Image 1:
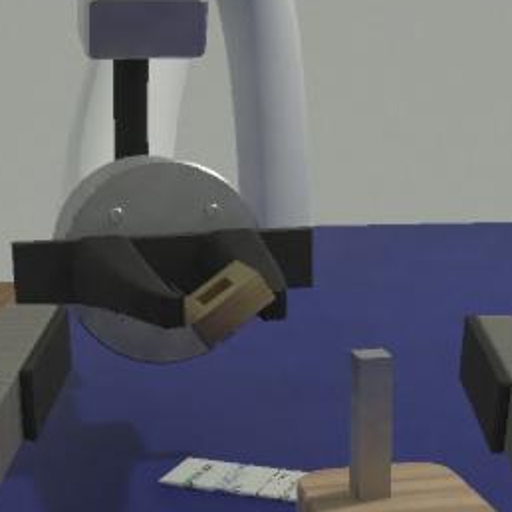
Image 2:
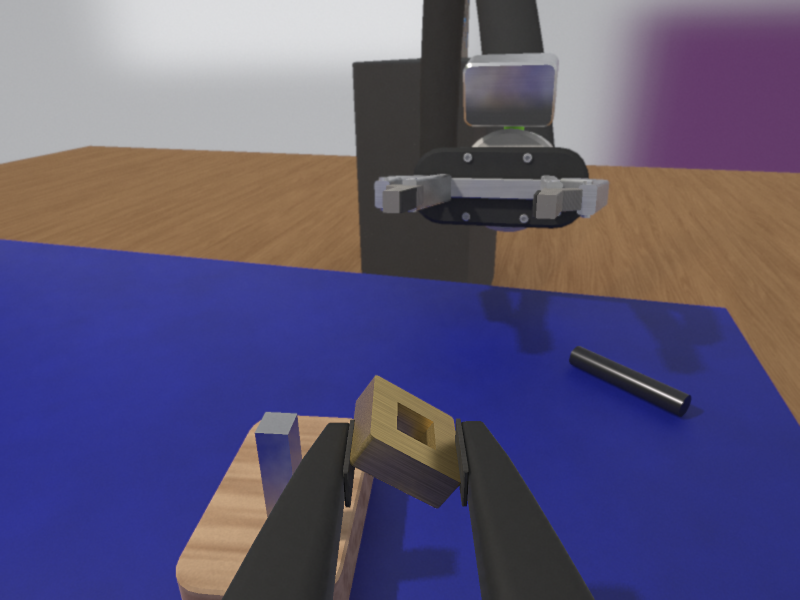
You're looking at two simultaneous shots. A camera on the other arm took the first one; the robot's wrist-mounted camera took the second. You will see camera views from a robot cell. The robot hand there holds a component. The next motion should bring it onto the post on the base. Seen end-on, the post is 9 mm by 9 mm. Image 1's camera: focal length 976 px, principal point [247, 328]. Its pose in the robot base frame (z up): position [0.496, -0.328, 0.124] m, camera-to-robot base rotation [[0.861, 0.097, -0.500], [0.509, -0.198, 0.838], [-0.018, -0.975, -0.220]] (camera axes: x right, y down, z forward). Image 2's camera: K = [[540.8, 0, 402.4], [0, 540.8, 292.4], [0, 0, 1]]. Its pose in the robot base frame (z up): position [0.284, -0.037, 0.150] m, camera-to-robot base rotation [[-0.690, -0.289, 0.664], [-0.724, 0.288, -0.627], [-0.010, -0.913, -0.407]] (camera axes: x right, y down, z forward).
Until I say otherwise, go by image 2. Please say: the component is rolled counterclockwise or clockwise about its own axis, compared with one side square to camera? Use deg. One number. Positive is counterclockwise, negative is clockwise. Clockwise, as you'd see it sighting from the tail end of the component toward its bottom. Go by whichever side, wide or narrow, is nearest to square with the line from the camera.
24

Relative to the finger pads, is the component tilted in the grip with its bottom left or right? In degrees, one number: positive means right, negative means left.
-34

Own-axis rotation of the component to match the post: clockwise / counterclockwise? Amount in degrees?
6° clockwise

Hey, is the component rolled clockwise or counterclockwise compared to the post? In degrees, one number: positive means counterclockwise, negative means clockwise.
6

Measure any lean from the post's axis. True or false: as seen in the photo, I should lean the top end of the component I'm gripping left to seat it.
True

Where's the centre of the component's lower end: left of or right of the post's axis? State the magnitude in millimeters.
28 mm right

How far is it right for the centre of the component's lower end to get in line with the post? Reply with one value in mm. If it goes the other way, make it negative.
-28

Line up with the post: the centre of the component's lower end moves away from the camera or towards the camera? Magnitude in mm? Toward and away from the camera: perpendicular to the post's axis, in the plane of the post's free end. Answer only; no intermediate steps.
27 mm away
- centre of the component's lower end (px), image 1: [232, 315]
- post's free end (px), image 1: [371, 353]
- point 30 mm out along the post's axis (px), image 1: [372, 241]
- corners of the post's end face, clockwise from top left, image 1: [350, 350], [382, 348], [393, 356], [360, 358]
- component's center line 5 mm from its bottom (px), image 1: [222, 301]
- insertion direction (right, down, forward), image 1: [0.02, 0.98, 0.22]
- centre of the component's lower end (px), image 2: [394, 451]
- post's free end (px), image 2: [276, 422]
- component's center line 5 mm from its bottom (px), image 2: [406, 436]
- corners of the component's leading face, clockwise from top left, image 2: [355, 399], [433, 441], [439, 511], [347, 464]
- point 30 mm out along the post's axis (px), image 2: [263, 324]
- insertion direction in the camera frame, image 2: [0.01, 0.91, 0.41]
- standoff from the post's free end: 8 mm
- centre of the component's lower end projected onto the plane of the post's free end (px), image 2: [395, 480]
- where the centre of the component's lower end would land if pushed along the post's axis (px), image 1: [233, 344]

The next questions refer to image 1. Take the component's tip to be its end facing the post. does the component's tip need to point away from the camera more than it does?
no

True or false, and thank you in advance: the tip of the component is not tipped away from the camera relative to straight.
False

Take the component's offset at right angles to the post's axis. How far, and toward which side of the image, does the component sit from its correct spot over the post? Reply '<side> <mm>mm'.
left 38mm
